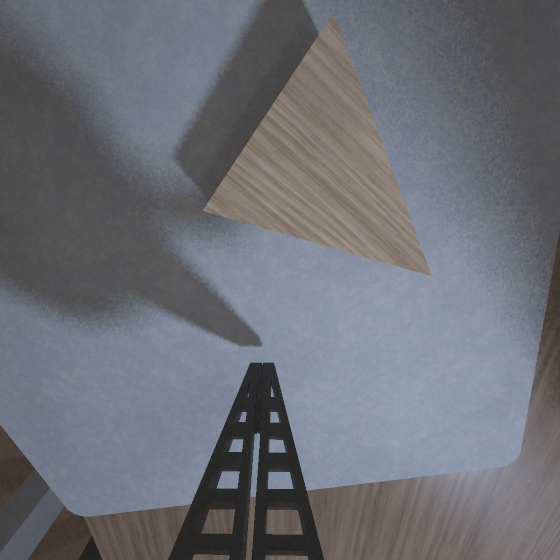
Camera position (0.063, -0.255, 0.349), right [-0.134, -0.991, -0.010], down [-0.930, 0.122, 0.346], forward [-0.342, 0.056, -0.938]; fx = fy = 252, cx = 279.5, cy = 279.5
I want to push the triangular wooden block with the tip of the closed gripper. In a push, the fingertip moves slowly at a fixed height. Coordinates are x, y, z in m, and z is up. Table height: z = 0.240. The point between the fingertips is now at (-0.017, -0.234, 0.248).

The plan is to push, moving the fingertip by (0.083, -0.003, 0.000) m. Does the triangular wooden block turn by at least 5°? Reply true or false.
true

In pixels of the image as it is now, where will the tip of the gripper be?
(236, 183)

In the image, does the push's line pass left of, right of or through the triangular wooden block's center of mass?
Left of it
